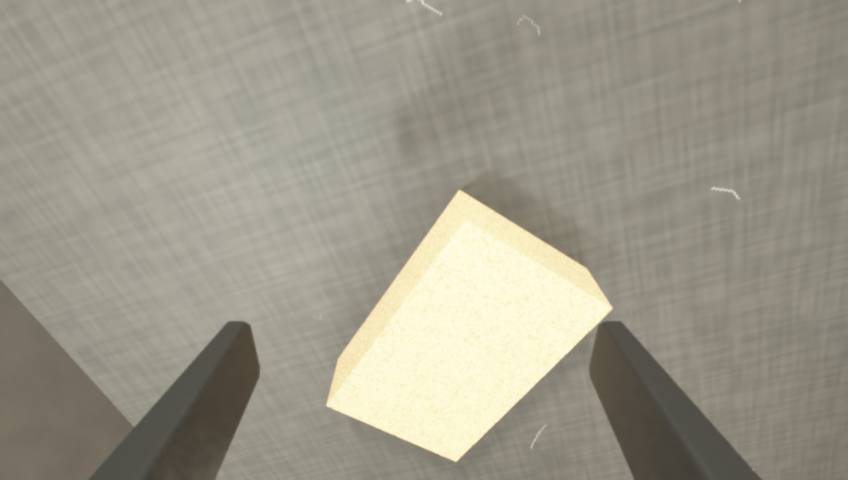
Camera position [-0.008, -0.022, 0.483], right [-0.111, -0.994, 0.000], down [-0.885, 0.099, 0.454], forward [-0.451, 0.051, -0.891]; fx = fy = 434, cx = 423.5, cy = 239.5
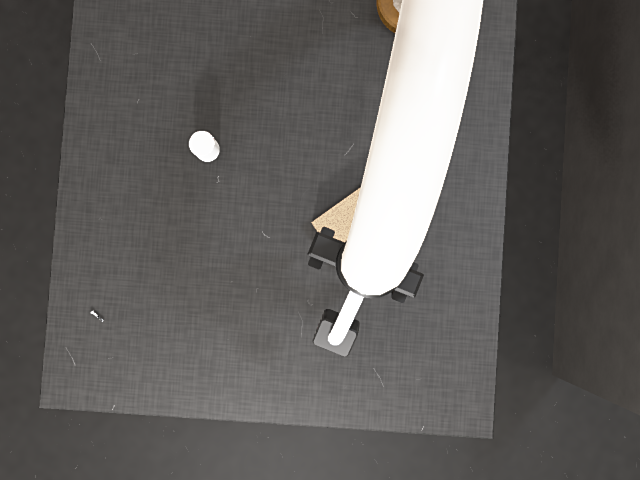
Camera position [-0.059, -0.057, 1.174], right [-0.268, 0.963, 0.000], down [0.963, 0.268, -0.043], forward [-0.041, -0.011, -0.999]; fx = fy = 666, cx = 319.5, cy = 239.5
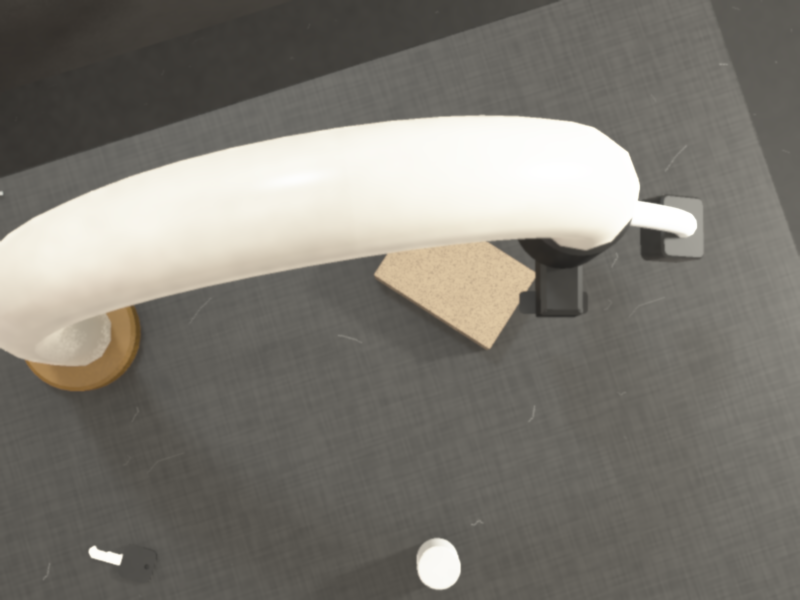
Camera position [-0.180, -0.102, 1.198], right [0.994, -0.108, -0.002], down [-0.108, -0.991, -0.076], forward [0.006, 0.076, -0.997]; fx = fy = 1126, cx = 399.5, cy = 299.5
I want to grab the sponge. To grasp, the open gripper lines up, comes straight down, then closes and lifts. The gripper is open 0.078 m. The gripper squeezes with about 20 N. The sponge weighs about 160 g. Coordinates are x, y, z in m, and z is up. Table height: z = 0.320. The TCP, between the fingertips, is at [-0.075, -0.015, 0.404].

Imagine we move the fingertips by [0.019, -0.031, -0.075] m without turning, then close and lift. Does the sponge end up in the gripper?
No

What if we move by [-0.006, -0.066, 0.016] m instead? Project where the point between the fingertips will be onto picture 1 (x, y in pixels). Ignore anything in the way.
[763, 398]

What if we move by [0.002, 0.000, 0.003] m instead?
[423, 349]
